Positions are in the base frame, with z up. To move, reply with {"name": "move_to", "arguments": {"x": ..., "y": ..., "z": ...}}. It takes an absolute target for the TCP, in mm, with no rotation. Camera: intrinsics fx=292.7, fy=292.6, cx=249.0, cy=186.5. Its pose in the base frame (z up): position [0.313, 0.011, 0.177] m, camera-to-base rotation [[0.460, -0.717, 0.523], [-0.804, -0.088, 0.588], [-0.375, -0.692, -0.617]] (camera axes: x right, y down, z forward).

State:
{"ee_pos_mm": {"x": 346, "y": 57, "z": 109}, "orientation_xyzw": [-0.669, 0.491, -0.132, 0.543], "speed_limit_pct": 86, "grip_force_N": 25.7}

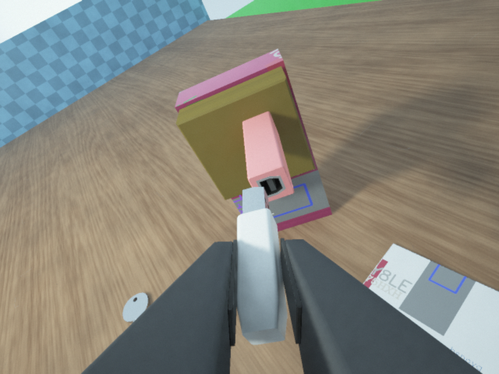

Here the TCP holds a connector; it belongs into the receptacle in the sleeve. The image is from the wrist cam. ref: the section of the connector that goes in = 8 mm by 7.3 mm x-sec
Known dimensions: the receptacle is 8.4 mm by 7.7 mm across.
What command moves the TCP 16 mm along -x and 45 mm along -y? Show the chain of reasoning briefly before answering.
Now at {"x": 346, "y": 57, "z": 109}
Move by {"x": -16, "y": -45, "z": 0}
x: 346 - 16 = 330
y: 57 - 45 = 12
z: 109 + 0 = 109
So: {"name": "move_to", "arguments": {"x": 330, "y": 12, "z": 109}}
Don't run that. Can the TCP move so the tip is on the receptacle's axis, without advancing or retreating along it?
{"name": "move_to", "arguments": {"x": 348, "y": 53, "z": 100}}
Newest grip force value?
25.7 N
